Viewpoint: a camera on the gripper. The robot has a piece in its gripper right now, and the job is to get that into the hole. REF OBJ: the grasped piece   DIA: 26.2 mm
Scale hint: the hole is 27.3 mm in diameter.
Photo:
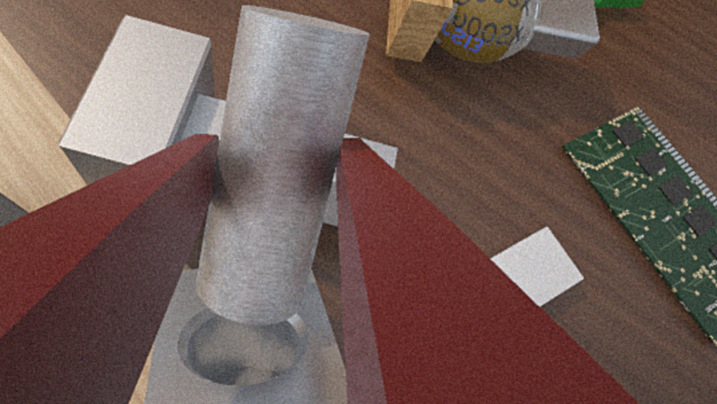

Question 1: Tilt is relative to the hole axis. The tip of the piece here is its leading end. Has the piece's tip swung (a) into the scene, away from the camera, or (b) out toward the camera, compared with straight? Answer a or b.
a
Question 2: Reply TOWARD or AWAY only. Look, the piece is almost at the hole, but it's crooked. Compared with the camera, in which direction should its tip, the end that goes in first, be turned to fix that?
TOWARD
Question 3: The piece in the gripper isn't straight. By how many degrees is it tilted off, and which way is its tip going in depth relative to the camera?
2°, tip away from the camera
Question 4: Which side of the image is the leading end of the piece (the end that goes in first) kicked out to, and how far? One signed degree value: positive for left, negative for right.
11°
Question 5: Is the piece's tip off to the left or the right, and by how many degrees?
The left, 11°
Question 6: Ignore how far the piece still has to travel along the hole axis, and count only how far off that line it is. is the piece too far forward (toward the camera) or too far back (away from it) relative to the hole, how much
too far back, 4 mm
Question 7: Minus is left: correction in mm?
-2 mm
